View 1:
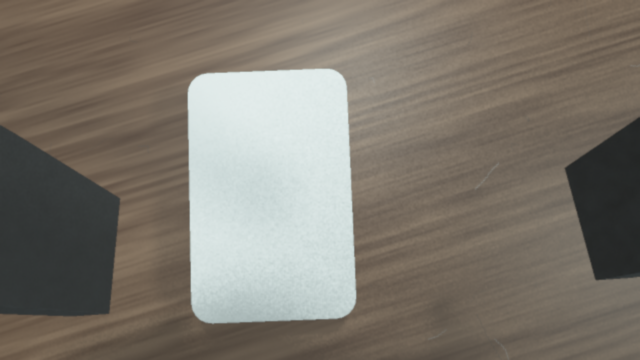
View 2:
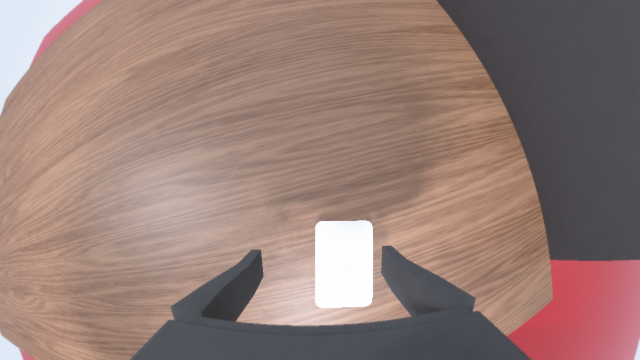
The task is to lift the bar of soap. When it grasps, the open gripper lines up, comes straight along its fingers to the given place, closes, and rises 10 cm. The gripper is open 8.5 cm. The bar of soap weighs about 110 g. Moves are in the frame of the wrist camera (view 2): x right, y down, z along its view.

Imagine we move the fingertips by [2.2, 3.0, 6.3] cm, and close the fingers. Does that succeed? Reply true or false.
false
